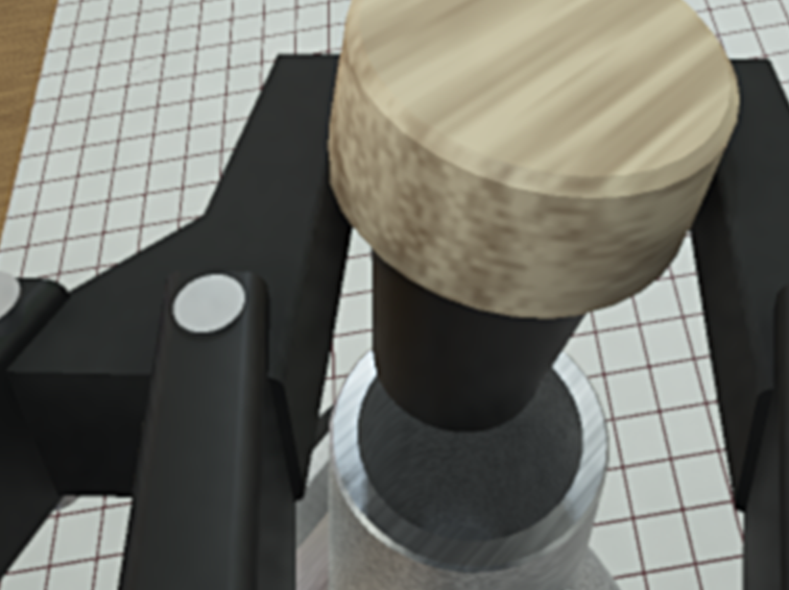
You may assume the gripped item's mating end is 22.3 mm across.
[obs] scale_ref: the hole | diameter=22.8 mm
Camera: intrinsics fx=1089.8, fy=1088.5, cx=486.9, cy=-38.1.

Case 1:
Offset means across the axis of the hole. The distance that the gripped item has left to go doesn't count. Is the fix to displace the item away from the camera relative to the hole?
No

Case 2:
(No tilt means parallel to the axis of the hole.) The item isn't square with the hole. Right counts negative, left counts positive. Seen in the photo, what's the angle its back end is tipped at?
-6°

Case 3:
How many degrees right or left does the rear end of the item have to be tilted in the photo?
6° left.

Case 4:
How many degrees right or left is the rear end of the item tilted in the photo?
6° right.

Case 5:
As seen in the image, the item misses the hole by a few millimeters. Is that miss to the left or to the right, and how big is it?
To the left, 2.2 mm
